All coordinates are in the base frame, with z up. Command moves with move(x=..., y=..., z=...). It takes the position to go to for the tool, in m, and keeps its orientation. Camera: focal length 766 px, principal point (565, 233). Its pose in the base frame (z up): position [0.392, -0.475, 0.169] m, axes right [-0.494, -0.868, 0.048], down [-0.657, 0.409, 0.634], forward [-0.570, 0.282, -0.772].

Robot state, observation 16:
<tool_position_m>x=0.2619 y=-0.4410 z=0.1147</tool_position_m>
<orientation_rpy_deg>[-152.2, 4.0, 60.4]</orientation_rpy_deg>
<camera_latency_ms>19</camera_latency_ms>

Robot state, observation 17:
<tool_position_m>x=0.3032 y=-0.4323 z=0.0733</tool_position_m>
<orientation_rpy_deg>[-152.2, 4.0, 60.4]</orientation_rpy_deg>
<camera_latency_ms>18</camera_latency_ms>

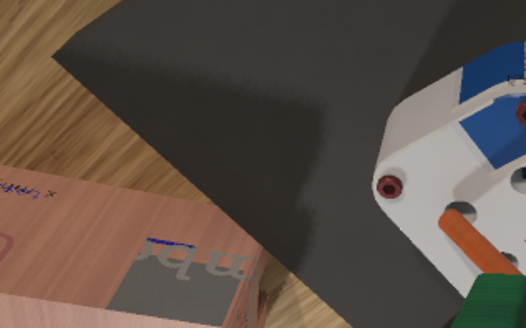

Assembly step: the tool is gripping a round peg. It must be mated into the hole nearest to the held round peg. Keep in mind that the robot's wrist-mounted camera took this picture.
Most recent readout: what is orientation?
[-152.2, 4.0, 60.4]

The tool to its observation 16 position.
move(x=0.2619, y=-0.4410, z=0.1147)

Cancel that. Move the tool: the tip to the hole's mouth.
move(x=0.3014, y=-0.4340, z=0.0711)
